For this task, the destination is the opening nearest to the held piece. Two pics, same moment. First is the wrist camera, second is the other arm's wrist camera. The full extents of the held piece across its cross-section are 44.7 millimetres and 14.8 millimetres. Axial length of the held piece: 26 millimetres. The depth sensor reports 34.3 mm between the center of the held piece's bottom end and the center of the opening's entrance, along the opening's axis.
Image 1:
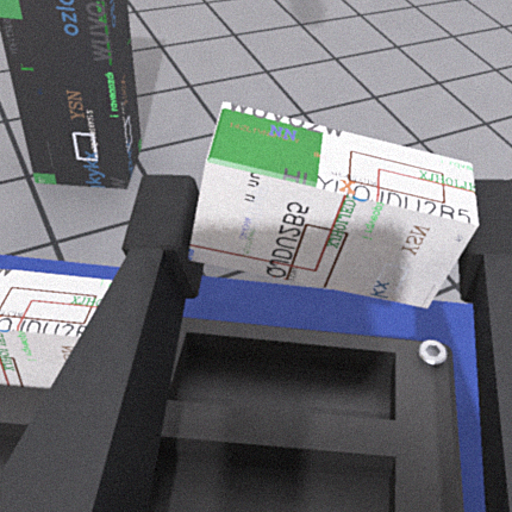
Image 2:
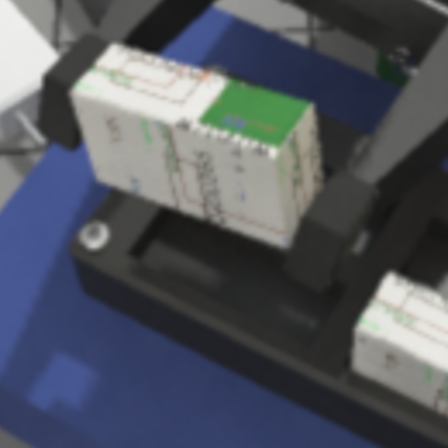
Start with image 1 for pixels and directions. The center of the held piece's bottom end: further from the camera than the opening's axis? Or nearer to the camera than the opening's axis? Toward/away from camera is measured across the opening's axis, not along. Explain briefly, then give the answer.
Image 1: bottom at [314, 255], opening at [287, 374]
Image 2: bottom at [208, 189], opening at [236, 270]
Let g be the gap along the axis, d the offset away from image 1's camera, and s the offset to the right in image 1
s ≈ 3.1 mm
In image 1 it looks 22.1 mm out along the axis: 0.58 g + 0.82 d - 0.01 s = 22.1
In image 2 it looks 16.4 mm out along the axis: 0.5 g - 0.73 d + 0.47 s = 16.4
Solving: g = 34.1 mm, d = 2.9 mm
=> Further
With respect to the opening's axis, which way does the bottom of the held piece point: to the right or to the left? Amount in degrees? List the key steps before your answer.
Bottom at [314, 255]
20 mm back along its center line: [342, 184]
If it were straight, that would be at [323, 173]
The difference has a component of 19.4 px to the right
At about 5.86 px/mm, that's 19.4 / 5.86 = 3.3 mm
Its tail end leans asin(3.3 / 20) = 9° that way, so its bottom points to the left
=> Left, 9 degrees
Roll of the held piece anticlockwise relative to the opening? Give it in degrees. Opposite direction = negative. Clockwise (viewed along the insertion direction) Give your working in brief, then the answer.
Across its bottom, its midline runs from [199, 231] to [422, 278]
Matched to the opening, that would run from [199, 229] to [422, 280]
So it's rolled about 1° anticlockwise
=> 1
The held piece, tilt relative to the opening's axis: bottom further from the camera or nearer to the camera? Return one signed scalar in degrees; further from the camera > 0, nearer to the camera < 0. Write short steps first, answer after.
If it were straight, the held piece would be seen about 45° from end-on
It's seen about 40° from end-on
Its tail end leans 45 - 40 = 5° nearer to the camera, so its bottom points further from the camera
=> 5
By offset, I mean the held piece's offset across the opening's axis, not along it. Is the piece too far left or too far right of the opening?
right
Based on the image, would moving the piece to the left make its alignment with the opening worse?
No
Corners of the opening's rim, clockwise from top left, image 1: [186, 331], [396, 352], [395, 420], [166, 399]
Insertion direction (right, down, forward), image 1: [-0.14, 0.76, 0.63]
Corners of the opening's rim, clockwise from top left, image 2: [167, 197], [348, 285], [310, 348], [125, 254]
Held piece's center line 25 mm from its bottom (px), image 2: [188, 98]
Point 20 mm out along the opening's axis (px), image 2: [232, 222]
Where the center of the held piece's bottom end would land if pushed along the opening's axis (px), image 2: [217, 274]
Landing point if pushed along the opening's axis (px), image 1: [302, 364]
